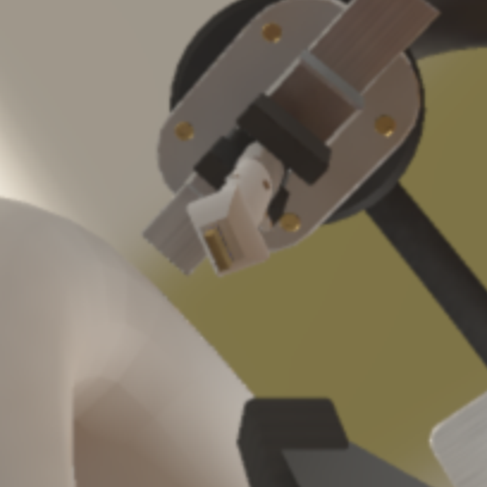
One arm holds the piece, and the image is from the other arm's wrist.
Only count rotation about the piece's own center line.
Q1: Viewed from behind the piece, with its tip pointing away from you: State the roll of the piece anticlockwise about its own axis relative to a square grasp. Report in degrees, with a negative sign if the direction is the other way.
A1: +25
